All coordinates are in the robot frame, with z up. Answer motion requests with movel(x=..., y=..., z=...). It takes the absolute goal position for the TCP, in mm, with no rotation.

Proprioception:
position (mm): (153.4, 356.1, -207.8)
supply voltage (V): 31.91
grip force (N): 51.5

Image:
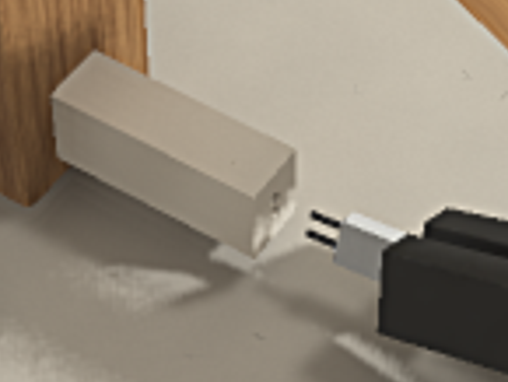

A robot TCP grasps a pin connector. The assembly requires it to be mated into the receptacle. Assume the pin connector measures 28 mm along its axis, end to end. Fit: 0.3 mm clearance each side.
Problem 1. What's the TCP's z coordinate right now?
-207.8
